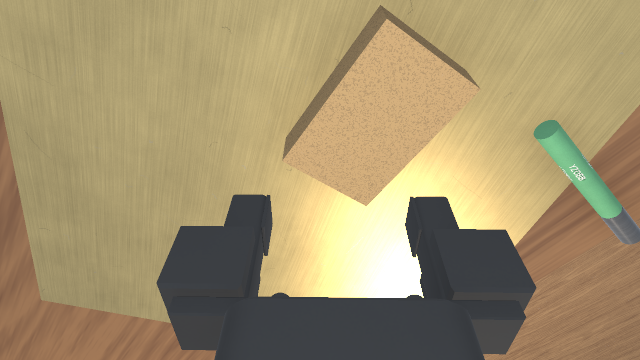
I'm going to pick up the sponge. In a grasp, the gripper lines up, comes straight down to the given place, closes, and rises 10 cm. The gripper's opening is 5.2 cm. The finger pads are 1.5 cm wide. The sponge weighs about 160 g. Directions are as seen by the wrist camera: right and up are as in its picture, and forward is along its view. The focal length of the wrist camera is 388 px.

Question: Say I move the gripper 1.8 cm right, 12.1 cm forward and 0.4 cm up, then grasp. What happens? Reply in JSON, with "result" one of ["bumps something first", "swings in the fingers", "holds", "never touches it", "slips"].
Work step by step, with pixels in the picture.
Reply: Open fingertips: (319, 190) and (393, 191)
Their height above the table: 2.2 cm
Way in: clear.
The fingers overlap it by 0.7 cm from their tips.
They meet a corner or a slope.
That's too steep for friction to hold.
Answer: {"result": "slips"}

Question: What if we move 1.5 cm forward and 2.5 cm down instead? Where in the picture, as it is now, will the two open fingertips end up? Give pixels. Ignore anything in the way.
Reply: (276, 264) and (399, 266)

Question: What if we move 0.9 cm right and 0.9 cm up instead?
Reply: (293, 186) and (429, 187)

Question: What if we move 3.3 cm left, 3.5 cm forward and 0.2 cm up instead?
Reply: (211, 199) and (321, 200)

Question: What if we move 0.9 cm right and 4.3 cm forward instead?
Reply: (299, 202) and (404, 203)
